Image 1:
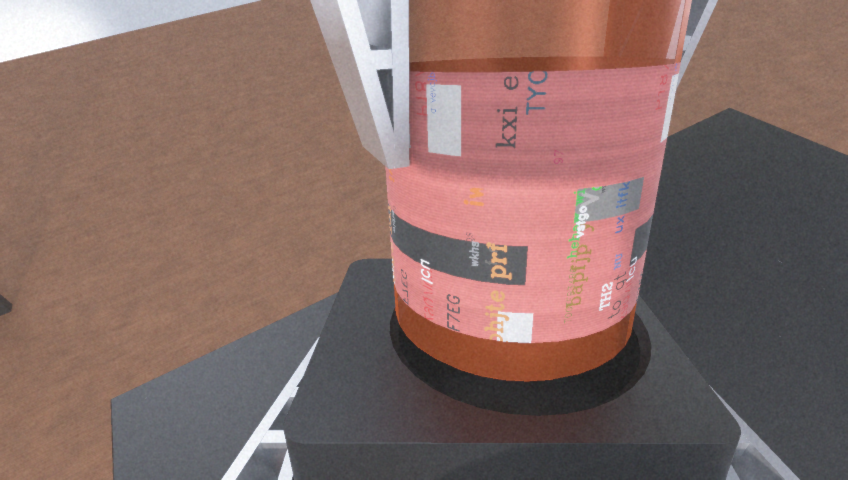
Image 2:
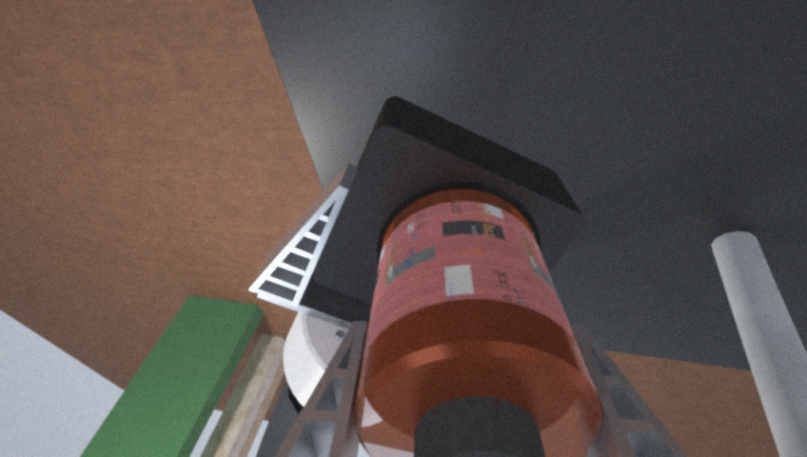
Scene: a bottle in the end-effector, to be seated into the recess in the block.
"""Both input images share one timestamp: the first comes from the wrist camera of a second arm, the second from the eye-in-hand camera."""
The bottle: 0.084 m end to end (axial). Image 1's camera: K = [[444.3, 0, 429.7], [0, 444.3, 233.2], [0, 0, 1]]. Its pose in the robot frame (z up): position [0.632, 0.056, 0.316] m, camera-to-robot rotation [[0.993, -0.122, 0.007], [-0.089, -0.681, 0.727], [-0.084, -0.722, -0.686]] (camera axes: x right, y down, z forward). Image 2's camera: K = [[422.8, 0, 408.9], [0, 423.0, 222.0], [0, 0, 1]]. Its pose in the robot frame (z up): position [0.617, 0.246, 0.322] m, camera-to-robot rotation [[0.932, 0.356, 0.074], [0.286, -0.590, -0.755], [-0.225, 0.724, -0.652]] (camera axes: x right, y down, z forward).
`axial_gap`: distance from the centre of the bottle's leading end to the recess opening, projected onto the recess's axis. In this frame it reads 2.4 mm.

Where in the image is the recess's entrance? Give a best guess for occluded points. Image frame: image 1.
(514, 319)
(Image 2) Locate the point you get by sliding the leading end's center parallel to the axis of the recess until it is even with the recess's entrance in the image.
(457, 251)
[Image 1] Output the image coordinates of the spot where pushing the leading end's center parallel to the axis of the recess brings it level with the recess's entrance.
(508, 315)
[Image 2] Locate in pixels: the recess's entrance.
(457, 255)
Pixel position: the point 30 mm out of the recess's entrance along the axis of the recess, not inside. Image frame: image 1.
(520, 207)
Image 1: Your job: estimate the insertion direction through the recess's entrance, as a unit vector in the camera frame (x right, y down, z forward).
[0.03, 0.92, 0.40]
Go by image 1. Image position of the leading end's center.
(508, 307)
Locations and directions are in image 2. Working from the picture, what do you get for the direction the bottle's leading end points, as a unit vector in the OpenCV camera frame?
[0.04, -0.51, 0.86]
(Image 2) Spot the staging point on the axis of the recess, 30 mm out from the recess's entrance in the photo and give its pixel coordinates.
(463, 309)
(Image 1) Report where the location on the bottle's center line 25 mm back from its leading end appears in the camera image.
(513, 215)
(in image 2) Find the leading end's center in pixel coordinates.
(457, 254)
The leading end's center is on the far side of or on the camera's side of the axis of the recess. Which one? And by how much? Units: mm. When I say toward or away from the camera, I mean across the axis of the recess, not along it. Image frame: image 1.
1 mm to the far side
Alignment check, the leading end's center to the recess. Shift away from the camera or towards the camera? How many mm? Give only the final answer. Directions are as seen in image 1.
1 mm towards
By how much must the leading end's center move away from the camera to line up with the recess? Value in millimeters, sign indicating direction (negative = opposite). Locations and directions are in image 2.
2
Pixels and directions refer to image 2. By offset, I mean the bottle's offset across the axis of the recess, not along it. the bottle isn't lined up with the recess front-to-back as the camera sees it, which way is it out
forward, toward the camera
